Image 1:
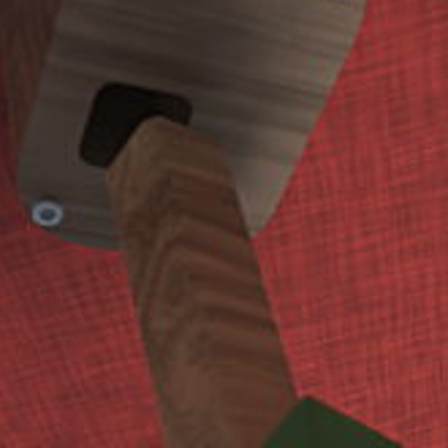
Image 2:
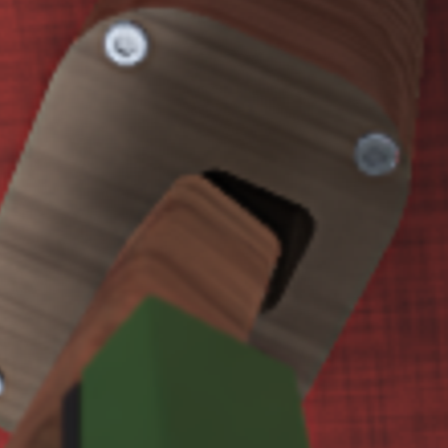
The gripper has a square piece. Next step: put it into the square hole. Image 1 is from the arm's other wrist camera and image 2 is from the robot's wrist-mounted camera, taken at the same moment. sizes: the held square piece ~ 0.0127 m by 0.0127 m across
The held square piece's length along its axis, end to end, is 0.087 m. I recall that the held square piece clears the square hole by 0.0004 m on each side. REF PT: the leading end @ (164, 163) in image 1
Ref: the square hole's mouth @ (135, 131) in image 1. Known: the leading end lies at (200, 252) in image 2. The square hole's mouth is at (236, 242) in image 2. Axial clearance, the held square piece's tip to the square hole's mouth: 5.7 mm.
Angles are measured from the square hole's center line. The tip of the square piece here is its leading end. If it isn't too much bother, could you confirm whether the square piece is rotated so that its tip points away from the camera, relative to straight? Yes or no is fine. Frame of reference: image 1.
No
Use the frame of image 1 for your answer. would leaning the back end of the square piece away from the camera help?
no
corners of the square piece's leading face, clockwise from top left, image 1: (149, 112), (230, 145), (179, 210), (99, 182)
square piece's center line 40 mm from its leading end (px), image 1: (227, 404)
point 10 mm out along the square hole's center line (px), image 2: (224, 285)
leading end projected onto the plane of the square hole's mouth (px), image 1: (158, 137)
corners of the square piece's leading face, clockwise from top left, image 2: (188, 165), (289, 245), (211, 335), (113, 258)
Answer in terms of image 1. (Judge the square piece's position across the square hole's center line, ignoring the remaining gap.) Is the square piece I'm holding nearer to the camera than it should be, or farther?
It's farther than it should be.
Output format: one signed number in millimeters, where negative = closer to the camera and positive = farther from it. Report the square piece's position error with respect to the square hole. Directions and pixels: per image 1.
2
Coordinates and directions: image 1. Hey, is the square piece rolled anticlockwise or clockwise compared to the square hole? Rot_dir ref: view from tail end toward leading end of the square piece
clockwise
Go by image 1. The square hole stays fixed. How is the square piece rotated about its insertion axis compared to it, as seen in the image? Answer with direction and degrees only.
clockwise 14 degrees
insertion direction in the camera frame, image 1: [-0.19, -0.78, 0.59]
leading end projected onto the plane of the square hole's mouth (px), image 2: (207, 228)
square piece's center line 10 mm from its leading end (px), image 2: (183, 287)
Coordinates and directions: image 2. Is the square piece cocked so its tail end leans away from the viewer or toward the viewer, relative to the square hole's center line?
toward
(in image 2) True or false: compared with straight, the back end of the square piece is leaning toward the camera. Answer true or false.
true
